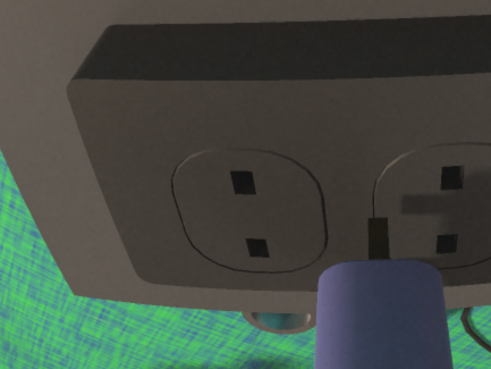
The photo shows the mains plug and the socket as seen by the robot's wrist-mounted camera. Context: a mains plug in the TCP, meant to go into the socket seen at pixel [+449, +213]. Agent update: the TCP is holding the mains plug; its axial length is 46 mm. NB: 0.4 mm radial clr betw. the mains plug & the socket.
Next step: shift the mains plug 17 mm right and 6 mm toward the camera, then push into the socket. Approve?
Yes. It's already straight, so go ahead.
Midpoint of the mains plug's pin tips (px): x=376, y=258
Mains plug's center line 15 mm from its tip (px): x=378, y=313
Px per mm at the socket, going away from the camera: 3.0
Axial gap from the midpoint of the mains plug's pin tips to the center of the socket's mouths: 6 mm
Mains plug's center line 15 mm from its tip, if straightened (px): x=378, y=313
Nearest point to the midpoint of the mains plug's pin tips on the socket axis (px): x=452, y=234
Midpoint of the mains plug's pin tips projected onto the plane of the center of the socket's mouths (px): x=375, y=236
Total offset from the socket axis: 18 mm
